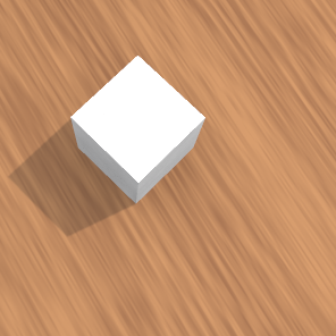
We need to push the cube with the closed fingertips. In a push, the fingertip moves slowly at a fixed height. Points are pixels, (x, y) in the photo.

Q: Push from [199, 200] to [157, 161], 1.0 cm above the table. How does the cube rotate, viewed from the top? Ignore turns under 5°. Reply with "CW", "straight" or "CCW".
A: straight
